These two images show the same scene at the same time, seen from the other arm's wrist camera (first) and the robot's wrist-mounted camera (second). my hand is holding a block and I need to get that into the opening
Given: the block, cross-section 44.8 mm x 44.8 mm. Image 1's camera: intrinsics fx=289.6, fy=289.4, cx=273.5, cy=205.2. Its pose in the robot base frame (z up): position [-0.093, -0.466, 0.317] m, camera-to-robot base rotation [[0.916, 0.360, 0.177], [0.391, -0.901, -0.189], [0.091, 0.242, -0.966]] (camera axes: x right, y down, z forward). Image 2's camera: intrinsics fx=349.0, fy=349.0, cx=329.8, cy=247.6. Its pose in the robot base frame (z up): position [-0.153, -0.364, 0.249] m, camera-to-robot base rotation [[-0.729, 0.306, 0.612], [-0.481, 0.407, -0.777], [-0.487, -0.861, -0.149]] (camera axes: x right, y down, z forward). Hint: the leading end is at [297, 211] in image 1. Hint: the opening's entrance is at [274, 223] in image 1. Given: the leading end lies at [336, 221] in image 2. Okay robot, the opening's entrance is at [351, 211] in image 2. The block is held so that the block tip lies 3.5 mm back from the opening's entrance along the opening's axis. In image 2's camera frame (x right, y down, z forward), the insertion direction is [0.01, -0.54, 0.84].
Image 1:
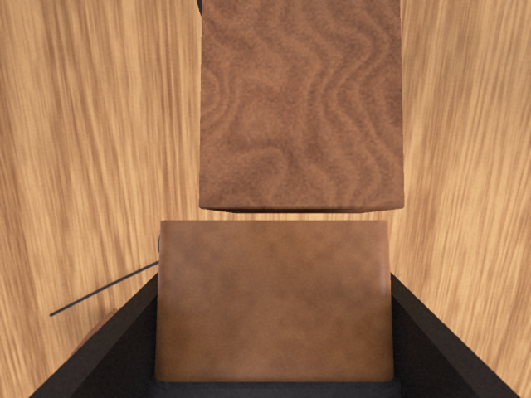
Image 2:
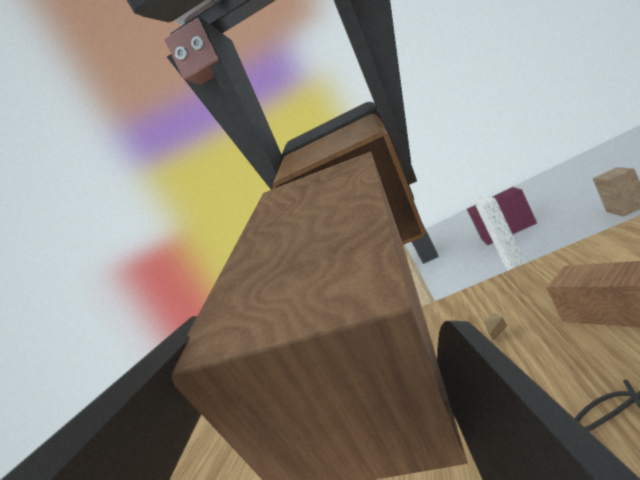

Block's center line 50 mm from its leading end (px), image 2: [333, 298]
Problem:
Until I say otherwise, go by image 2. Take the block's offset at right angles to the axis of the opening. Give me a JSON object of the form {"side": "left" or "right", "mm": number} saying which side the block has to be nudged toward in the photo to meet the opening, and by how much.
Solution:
{"side": "right", "mm": 6}
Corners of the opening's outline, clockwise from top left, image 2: [275, 186], [383, 135], [422, 233], [326, 270]
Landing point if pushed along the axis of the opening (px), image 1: [297, 223]
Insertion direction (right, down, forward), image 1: [0.00, 1.00, -0.09]
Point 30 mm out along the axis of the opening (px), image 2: [354, 250]
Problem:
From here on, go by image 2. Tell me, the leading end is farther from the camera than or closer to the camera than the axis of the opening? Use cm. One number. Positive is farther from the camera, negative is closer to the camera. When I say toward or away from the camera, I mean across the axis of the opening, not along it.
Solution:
0.3
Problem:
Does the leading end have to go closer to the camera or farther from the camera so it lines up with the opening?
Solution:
Closer
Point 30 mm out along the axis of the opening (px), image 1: [274, 124]
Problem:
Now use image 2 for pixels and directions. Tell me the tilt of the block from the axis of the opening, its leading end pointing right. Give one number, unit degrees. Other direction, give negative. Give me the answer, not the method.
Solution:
1
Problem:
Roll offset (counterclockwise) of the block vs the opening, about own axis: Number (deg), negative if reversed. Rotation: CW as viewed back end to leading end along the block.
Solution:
-4
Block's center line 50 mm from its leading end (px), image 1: [297, 47]
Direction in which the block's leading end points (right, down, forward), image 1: [0.00, 1.00, -0.05]
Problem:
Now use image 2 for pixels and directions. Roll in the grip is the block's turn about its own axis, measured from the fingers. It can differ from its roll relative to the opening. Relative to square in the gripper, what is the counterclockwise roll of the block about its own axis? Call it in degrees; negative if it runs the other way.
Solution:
23
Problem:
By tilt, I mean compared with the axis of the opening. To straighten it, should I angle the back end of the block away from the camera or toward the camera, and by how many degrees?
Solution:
Away from the camera, 2 degrees
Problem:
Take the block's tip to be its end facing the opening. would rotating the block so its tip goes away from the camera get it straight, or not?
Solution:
no
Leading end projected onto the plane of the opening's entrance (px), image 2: [336, 217]
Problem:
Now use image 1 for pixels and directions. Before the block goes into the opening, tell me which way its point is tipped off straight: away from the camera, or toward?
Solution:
Away
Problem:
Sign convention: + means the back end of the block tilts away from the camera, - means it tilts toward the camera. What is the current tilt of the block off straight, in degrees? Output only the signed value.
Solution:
-2
